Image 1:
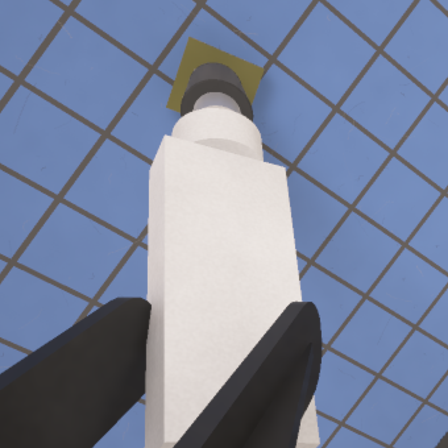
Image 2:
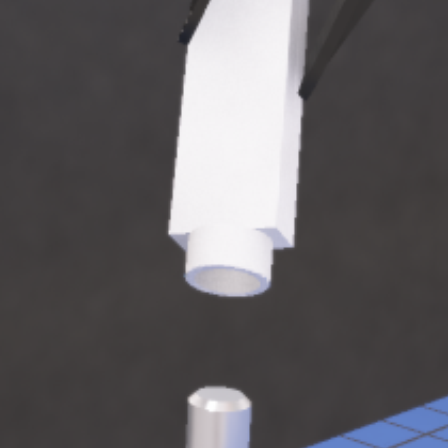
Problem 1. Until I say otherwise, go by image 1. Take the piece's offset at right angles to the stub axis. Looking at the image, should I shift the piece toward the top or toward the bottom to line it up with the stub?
Shift it toward the bottom of the image.
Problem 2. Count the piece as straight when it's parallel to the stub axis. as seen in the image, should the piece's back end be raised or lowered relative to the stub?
it should be raised.
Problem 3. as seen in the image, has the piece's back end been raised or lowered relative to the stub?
it's been lowered.
